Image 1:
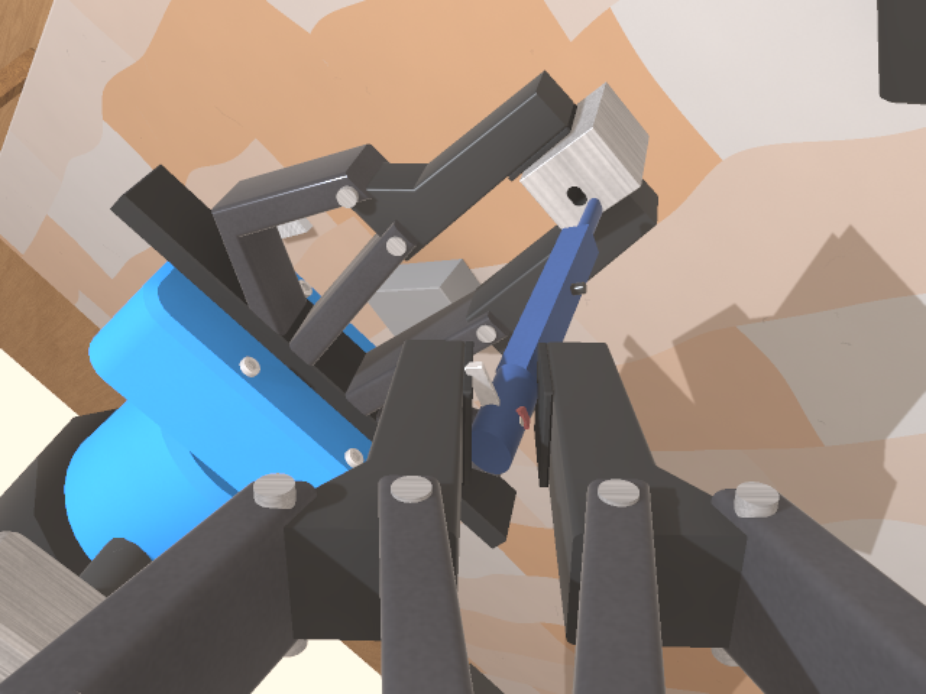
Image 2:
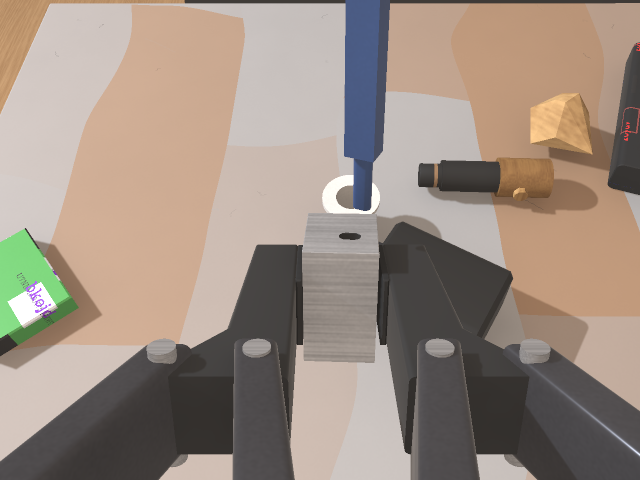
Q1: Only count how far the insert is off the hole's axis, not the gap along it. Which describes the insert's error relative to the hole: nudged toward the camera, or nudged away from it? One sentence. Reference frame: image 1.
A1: It's nudged toward the camera.
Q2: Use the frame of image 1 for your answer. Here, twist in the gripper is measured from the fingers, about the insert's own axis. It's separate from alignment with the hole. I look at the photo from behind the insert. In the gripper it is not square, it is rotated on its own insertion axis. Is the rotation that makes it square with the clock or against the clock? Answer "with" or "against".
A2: with
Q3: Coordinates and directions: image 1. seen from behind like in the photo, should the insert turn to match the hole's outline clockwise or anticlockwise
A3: anticlockwise
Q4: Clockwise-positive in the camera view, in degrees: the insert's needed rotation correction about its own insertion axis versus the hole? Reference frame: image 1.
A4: -22°
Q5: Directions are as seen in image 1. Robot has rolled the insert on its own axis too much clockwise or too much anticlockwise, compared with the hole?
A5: clockwise
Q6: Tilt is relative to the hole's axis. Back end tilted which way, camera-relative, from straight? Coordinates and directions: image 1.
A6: Away from the camera.
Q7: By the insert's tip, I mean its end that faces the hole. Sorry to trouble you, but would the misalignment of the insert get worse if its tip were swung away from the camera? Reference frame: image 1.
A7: No
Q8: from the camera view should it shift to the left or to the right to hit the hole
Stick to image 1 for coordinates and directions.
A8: to the left
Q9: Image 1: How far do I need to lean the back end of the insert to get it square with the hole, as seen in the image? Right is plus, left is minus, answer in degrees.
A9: 5°
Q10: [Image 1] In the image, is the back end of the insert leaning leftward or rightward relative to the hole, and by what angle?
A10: Leftward, 5°
